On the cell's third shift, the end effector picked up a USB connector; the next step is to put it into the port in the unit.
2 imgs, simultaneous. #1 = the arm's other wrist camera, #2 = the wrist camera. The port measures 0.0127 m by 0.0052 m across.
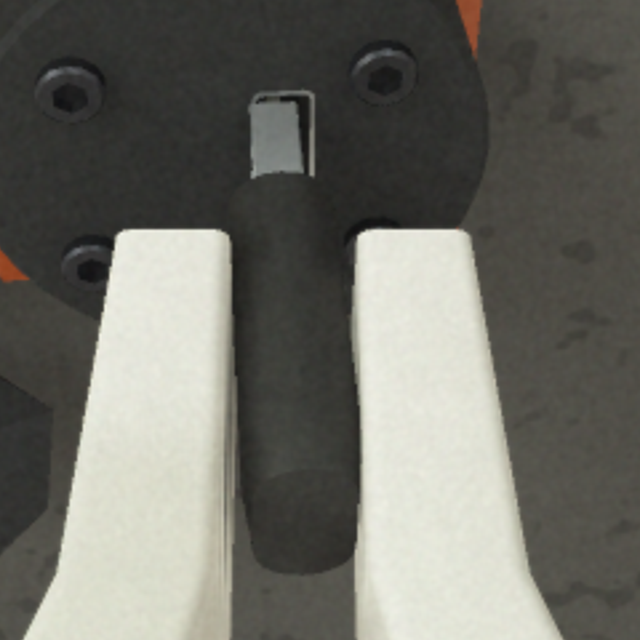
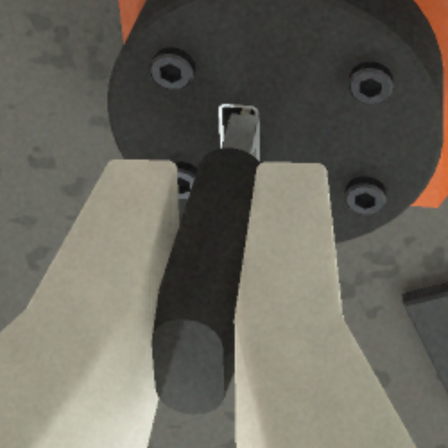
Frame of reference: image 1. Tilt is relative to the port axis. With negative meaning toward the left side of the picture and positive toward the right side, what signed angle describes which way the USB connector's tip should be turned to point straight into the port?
-2°
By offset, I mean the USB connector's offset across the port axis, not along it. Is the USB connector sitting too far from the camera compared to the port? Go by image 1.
No
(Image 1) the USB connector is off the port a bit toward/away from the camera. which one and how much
toward, 0.7 mm
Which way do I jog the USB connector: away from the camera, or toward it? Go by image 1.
away
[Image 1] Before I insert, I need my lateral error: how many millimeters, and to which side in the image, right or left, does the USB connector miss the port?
1.0 mm, left
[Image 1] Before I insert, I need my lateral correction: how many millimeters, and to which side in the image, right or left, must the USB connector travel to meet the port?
1.0 mm, right
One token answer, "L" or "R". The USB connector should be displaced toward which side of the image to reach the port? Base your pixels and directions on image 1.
R
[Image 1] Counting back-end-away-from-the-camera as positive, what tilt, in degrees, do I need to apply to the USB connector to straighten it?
-5 degrees
